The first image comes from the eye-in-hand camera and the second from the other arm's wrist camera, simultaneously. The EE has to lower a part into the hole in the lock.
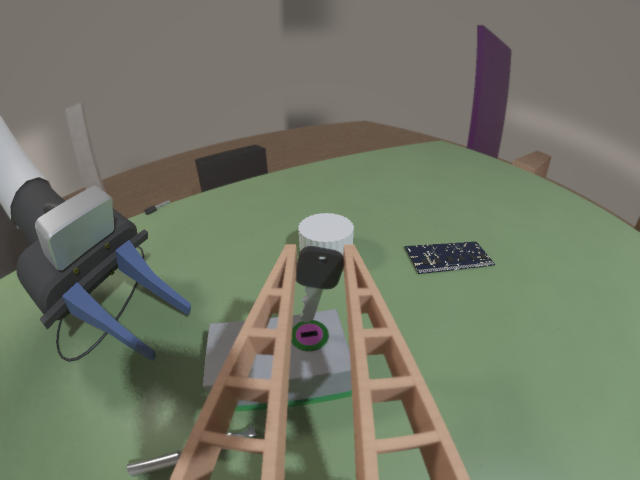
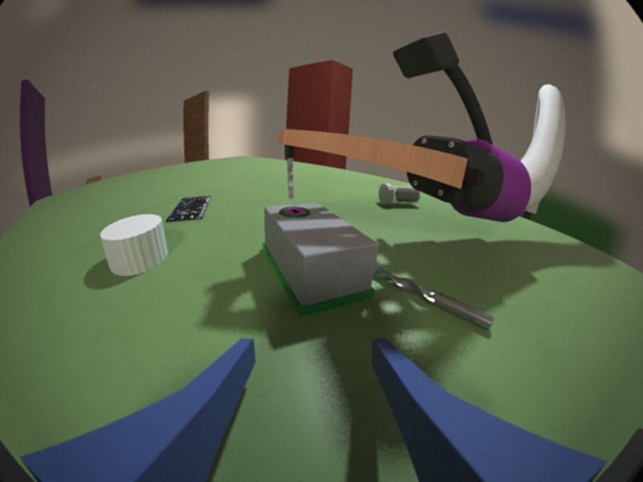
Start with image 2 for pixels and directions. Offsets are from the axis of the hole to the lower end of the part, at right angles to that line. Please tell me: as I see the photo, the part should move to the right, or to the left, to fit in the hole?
To the right
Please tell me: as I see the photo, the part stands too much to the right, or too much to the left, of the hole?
Too much to the left
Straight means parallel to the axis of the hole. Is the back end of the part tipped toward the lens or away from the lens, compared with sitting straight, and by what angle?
Away from the lens, 13°
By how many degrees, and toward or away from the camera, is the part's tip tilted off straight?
13 degrees, toward the camera.
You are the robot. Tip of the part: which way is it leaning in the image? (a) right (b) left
a
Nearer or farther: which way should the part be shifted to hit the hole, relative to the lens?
Farther
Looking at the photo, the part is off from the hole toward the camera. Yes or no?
Yes
